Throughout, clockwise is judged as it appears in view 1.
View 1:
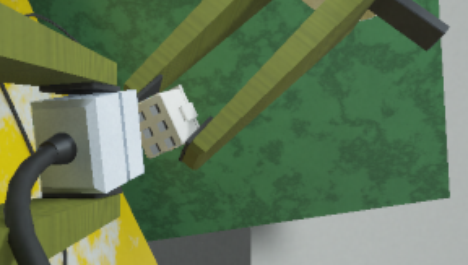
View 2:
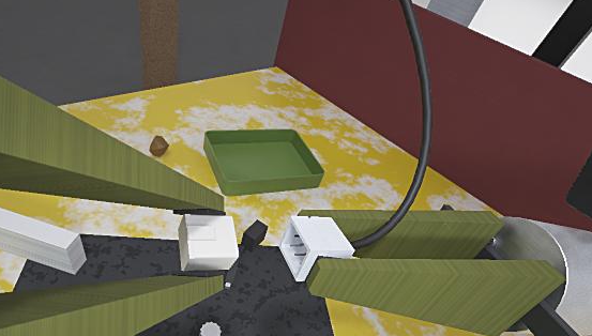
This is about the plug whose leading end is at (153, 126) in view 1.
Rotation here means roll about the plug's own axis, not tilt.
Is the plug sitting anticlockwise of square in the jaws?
No
